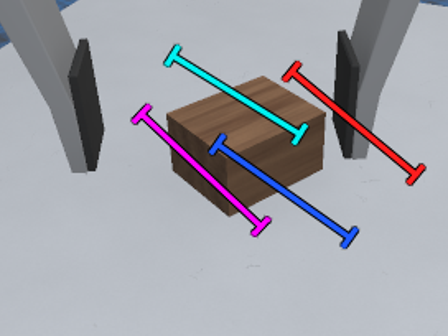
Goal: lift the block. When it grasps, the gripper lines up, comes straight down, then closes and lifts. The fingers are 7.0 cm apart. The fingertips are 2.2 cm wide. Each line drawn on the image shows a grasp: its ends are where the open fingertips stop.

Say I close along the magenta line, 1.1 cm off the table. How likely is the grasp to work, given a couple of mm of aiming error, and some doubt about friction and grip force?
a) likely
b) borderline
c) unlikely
a
